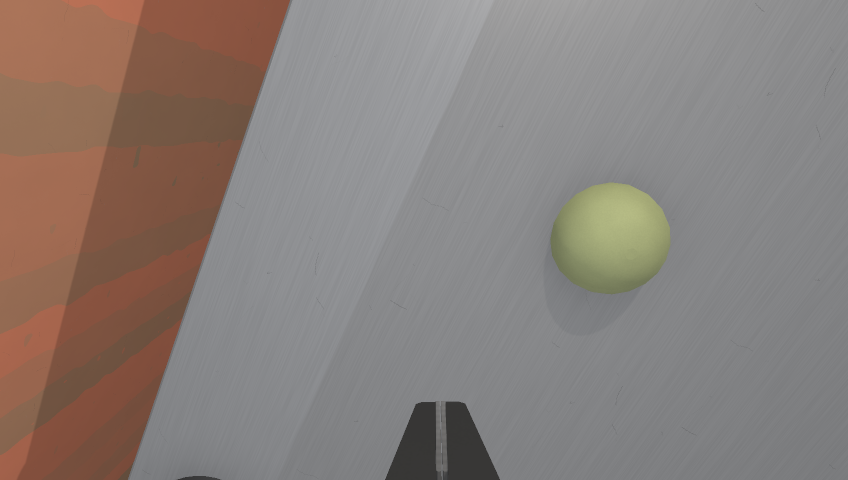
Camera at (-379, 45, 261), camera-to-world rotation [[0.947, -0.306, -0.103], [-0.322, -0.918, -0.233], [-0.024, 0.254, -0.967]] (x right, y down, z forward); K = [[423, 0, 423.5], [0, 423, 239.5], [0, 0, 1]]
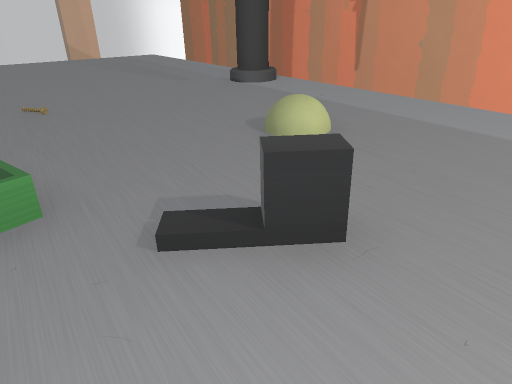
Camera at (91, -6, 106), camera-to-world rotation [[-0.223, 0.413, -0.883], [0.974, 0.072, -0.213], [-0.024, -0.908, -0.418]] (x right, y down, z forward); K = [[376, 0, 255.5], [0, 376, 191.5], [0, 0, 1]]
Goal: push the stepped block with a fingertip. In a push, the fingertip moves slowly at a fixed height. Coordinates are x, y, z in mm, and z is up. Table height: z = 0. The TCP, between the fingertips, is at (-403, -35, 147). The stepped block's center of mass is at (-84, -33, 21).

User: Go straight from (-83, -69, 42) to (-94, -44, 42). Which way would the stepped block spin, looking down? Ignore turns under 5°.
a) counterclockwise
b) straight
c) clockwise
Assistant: c
